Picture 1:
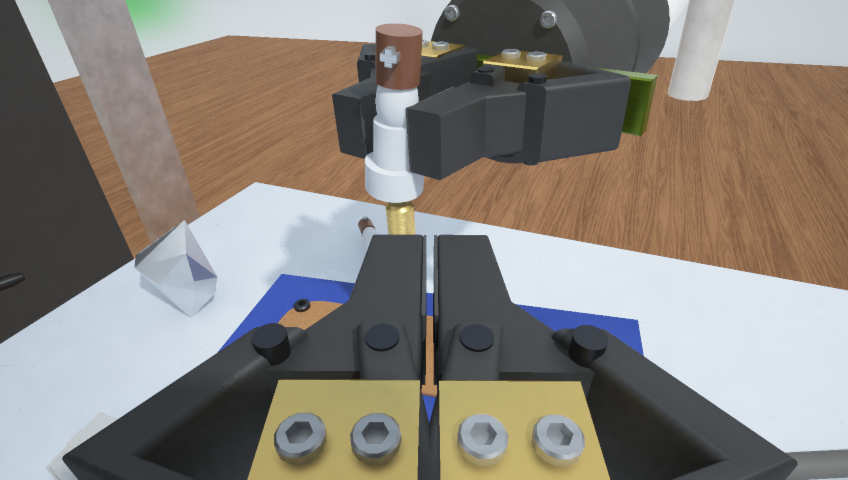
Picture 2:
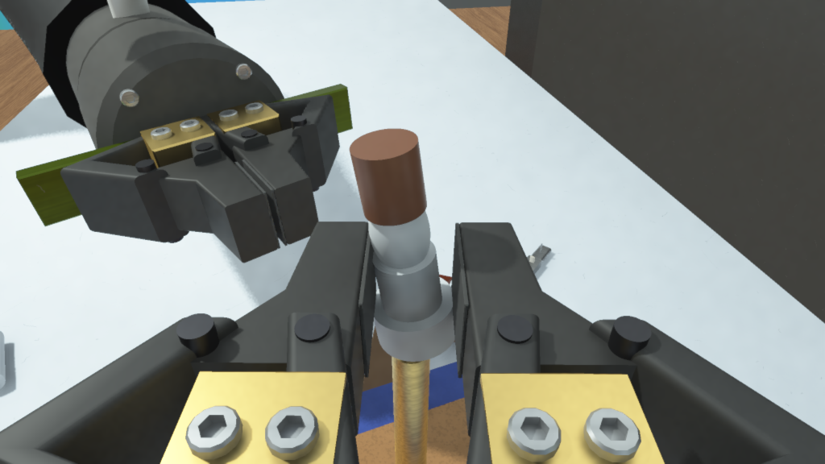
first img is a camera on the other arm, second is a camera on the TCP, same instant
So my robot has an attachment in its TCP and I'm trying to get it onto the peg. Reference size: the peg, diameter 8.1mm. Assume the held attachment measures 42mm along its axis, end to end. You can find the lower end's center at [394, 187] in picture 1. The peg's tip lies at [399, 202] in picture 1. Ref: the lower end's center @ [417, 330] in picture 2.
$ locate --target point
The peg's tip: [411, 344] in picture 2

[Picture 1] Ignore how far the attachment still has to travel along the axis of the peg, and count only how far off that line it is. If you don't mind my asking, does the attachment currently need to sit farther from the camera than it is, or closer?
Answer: closer
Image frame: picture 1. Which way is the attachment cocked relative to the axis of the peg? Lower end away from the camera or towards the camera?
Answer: Away
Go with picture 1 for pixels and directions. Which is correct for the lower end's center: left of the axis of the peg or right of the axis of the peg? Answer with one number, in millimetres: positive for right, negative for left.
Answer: -1
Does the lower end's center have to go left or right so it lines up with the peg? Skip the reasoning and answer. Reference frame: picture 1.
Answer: Right
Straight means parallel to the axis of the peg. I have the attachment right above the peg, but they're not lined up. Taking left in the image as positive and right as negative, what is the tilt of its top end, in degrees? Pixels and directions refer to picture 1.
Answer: -6°
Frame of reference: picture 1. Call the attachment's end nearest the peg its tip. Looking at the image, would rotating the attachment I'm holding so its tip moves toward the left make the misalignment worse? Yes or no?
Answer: Yes
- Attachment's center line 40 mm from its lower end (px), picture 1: [399, 38]
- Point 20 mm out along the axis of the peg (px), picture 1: [393, 134]
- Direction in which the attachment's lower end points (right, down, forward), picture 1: [-0.07, 0.78, 0.62]
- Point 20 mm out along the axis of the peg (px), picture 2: [411, 271]
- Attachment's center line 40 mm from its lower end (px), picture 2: [385, 153]
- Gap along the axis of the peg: 4 mm
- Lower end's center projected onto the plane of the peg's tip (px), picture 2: [417, 344]
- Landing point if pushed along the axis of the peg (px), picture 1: [395, 201]
